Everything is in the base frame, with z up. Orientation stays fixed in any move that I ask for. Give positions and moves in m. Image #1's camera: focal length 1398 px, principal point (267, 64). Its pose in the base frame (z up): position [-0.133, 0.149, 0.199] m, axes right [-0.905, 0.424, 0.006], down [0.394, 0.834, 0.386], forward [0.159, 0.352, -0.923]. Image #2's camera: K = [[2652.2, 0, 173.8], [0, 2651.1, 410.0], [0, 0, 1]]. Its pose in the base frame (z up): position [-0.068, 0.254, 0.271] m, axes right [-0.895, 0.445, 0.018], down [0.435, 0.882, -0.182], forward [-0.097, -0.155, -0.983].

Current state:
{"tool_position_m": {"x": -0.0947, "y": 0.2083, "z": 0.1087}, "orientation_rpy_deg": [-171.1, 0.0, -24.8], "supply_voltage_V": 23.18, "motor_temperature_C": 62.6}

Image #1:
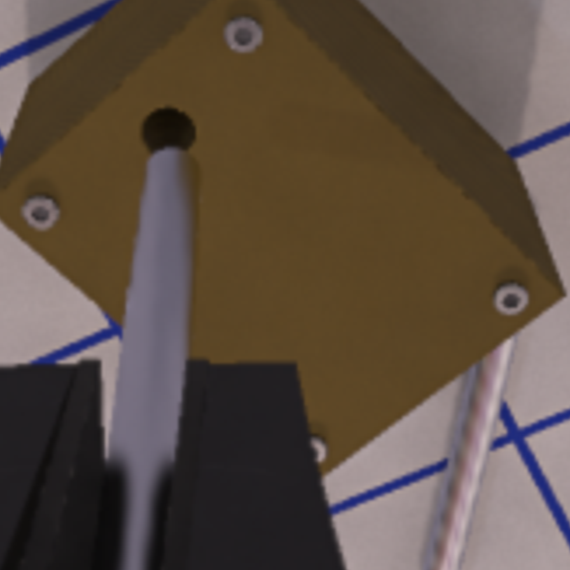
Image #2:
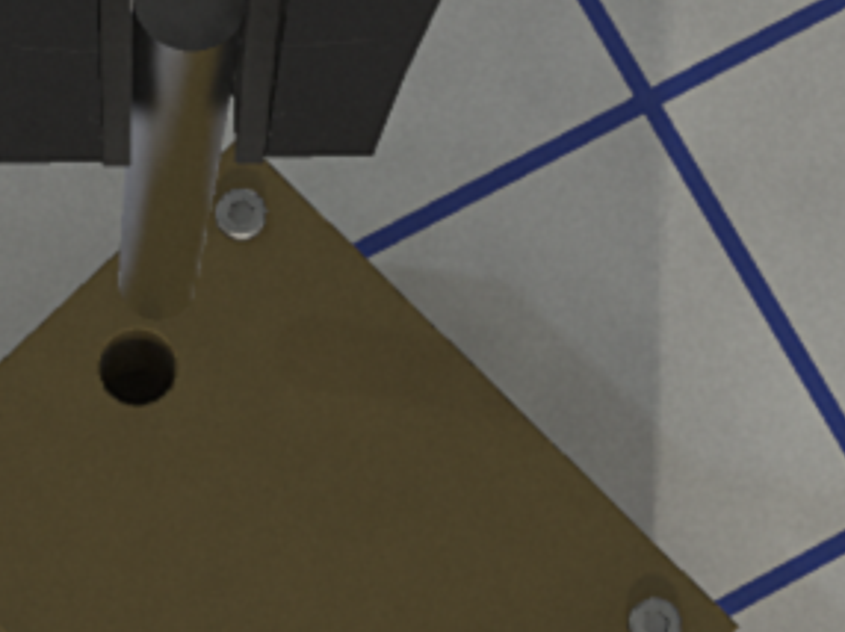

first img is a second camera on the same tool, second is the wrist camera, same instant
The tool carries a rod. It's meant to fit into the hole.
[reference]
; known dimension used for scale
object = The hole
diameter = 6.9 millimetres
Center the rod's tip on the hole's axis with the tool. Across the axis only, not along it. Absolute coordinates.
{"x": -0.0917, "y": 0.2108, "z": 0.1087}
